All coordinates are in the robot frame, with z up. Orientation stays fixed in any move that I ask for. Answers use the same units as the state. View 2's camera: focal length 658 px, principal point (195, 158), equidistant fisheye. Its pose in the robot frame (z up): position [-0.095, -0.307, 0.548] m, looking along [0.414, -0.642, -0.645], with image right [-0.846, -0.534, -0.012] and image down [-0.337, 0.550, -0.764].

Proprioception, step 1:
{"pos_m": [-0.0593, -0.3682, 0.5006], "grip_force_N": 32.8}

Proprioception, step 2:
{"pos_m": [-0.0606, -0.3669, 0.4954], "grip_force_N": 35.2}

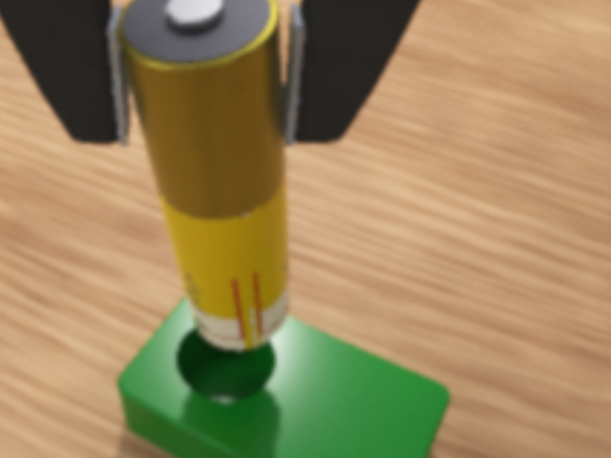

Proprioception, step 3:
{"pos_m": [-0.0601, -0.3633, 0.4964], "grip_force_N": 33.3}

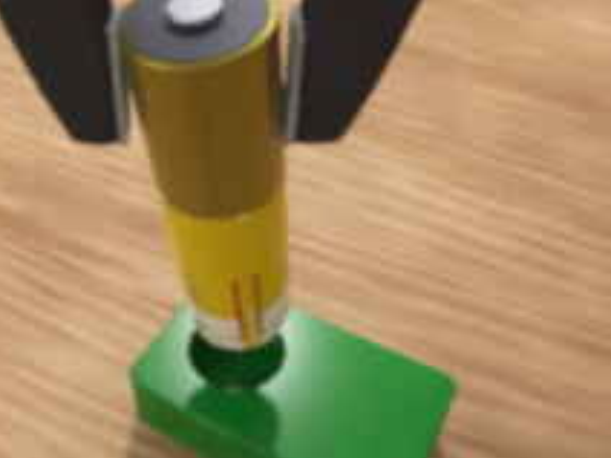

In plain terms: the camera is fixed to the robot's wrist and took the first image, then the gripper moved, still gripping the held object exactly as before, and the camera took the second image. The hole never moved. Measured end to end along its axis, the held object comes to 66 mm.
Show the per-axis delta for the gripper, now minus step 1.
[-0.0008, 0.0049, -0.0042]
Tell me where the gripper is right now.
[-0.0601, -0.3633, 0.4964]
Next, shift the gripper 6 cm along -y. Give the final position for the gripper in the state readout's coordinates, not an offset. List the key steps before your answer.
Now at [-0.0601, -0.3633, 0.4964]
Move by [0.0000, -0.0600, 0.0000]
x: -0.0601 + 0.0000 = -0.0601
y: -0.3633 - 0.0600 = -0.4233
z: 0.4964 + 0.0000 = 0.4964
Answer: [-0.0601, -0.4233, 0.4964]
